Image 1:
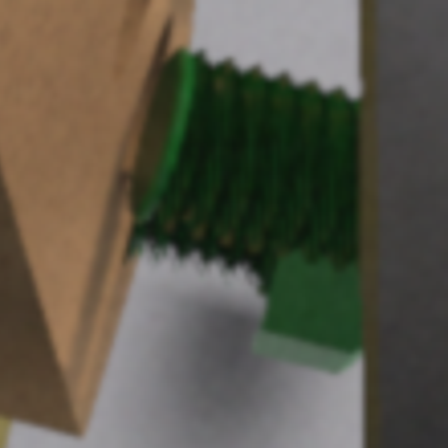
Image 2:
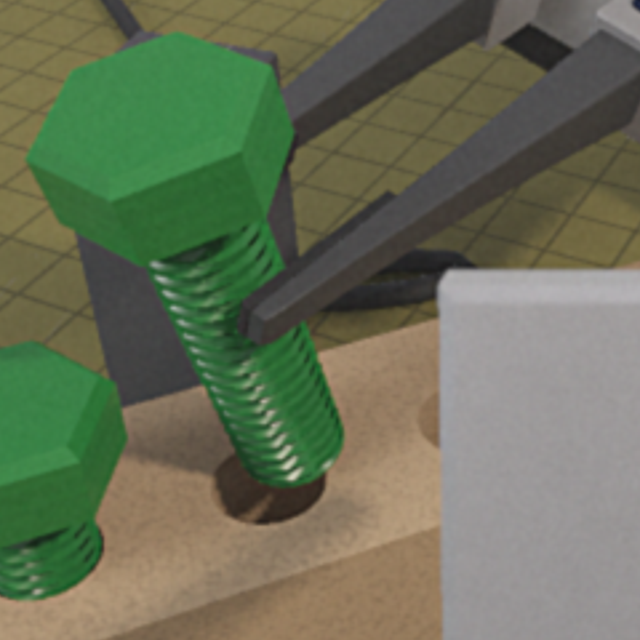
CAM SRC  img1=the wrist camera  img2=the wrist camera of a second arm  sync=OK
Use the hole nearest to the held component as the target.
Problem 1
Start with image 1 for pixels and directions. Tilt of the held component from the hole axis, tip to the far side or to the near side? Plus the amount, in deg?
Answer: 13° to the near side
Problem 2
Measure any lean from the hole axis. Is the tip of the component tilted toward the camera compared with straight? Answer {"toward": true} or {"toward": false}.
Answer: {"toward": true}
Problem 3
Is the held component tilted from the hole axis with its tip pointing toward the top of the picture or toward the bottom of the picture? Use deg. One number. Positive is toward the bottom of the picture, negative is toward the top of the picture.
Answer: 1
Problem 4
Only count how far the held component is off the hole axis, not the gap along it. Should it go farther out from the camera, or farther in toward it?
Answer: Farther out from the camera, 6.1 mm.
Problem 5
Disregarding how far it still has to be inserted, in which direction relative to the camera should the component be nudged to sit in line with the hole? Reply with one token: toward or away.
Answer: away
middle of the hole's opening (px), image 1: (146, 102)
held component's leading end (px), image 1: (153, 131)
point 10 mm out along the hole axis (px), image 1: (255, 131)
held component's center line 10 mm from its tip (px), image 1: (264, 159)
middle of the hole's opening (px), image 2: (268, 482)
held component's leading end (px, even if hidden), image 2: (293, 445)
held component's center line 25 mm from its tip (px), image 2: (243, 330)
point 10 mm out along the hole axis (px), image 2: (261, 430)
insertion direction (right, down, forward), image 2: [0.00, 0.76, 0.65]
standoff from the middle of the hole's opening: 1.7 mm
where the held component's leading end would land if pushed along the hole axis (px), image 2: (294, 454)
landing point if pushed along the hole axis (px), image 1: (133, 126)
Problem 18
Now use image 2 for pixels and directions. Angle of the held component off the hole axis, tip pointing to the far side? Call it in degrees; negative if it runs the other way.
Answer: 7
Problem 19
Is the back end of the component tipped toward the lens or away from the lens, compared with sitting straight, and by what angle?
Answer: Toward the lens, 7°
